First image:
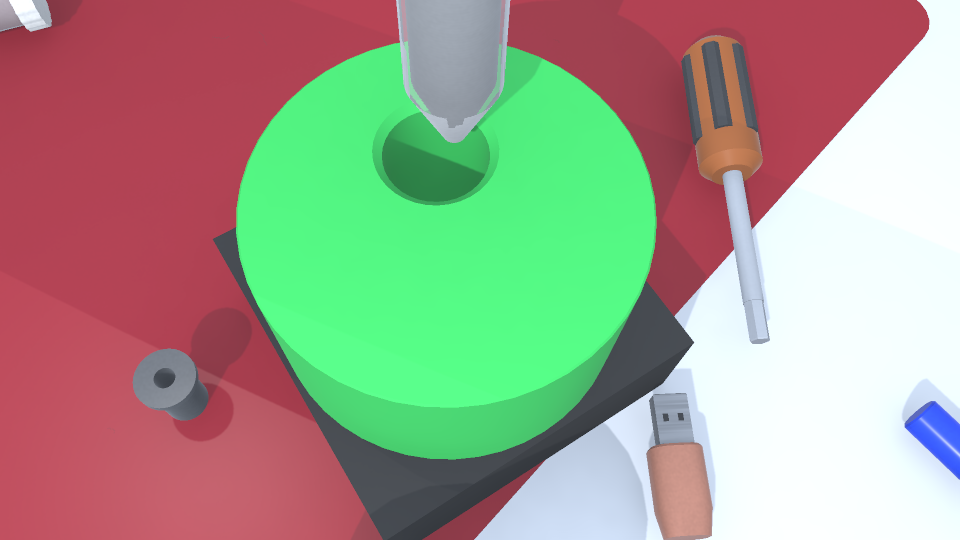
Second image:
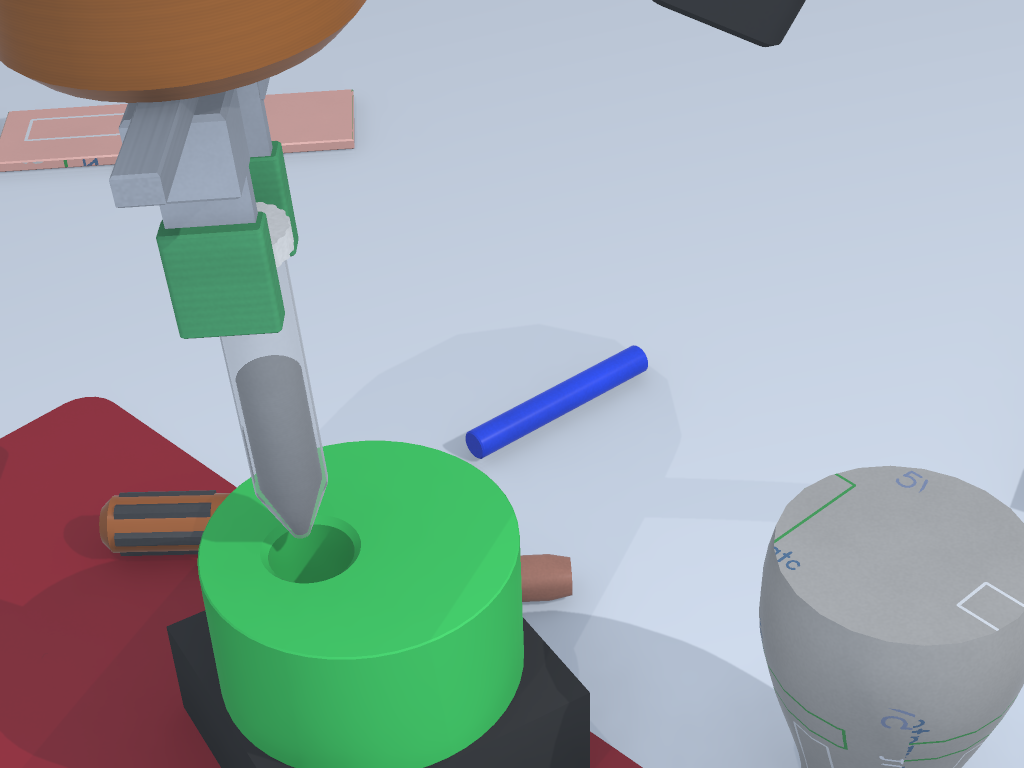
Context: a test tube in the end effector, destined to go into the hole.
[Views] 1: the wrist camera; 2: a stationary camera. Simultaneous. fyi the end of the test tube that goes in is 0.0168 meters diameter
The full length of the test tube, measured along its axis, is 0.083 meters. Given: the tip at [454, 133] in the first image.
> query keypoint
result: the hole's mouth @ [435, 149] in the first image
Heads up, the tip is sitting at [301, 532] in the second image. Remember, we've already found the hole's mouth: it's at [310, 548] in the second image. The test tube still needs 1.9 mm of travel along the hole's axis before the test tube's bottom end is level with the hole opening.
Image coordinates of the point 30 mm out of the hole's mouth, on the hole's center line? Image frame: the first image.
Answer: [432, 40]
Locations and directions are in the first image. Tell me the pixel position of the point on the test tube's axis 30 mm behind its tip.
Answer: [453, 12]
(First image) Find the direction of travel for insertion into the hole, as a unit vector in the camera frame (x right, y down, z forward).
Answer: [-0.03, 0.42, 0.91]
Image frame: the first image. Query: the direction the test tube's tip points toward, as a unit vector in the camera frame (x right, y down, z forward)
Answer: [-0.02, 0.46, 0.89]
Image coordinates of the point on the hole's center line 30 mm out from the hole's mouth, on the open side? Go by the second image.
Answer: [296, 447]
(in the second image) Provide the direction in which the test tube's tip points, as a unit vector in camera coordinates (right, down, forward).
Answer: [0.08, 0.79, 0.61]
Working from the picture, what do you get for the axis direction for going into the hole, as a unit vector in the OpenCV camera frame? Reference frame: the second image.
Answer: [0.03, 0.80, 0.60]
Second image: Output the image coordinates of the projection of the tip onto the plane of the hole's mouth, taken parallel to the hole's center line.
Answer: [302, 538]
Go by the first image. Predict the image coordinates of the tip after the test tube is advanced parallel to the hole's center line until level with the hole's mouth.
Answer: [454, 139]
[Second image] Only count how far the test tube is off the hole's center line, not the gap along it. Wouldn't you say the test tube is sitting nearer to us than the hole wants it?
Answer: No
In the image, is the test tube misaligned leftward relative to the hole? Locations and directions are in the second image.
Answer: Yes
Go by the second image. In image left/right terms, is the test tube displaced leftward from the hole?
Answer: Yes
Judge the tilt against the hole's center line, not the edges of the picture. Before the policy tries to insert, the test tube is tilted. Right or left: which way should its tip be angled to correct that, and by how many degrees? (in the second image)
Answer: Left, 3 degrees
